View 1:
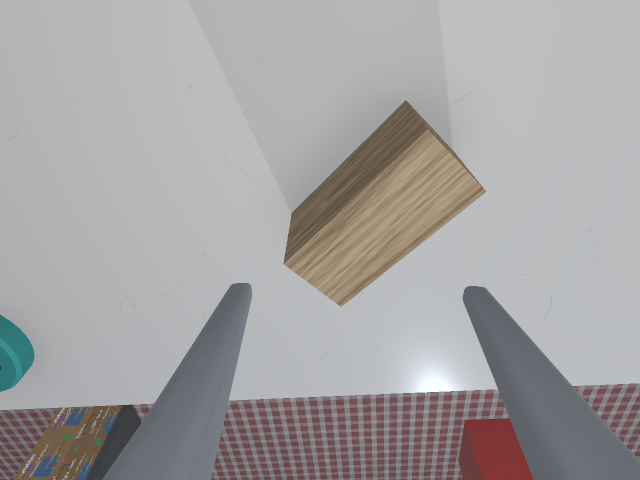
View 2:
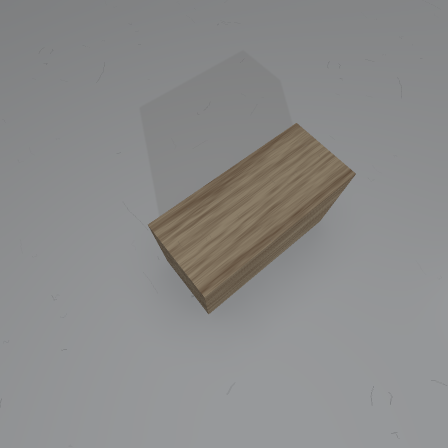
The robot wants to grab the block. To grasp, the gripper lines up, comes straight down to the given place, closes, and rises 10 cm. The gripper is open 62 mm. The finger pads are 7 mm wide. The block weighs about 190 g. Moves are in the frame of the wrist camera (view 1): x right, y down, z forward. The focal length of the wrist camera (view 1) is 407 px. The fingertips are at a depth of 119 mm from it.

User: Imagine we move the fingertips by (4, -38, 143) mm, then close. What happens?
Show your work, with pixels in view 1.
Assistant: Open fingertips: (295, 204) and (391, 205)
Their height above the table: 19 mm
Way in: a finger hits the block at (411, 239).
Answer: A finger hits the block on the way in.

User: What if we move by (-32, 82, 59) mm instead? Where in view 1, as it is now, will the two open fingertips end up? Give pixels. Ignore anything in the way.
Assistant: (201, 460) and (342, 462)

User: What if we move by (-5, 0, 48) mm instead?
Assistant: (259, 276) and (410, 278)

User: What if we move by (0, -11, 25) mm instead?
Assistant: (263, 251) and (438, 253)

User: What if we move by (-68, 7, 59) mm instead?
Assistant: (118, 290) and (259, 292)

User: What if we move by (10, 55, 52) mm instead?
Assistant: (297, 405) and (444, 407)

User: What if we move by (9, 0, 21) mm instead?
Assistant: (287, 282) and (467, 285)

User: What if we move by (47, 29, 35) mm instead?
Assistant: (390, 355) and (554, 358)
